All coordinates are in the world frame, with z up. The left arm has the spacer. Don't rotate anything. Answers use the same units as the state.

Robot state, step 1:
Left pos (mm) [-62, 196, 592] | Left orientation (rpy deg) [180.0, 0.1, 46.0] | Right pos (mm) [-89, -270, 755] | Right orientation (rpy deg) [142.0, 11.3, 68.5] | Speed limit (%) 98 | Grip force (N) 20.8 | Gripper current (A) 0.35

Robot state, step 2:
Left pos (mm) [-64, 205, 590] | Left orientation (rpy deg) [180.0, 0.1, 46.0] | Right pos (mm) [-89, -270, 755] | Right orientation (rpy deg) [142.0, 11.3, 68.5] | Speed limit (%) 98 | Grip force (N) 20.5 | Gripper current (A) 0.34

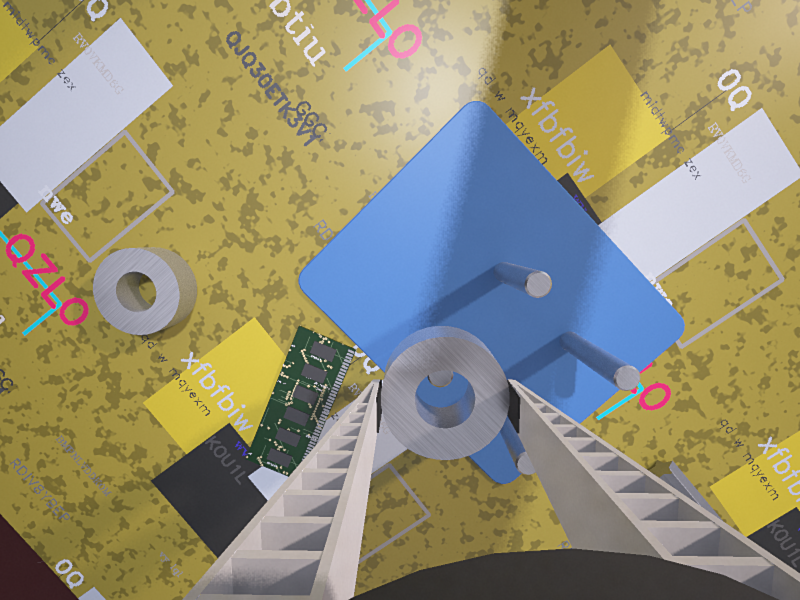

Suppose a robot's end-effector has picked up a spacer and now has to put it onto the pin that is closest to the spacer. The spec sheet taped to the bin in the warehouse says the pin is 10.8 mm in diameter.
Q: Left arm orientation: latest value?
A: [180.0, 0.1, 46.0]

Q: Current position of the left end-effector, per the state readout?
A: [-64, 205, 590]

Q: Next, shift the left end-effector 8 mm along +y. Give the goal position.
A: [-64, 213, 590]

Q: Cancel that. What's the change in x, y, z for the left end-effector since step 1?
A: [-2, 9, -2]
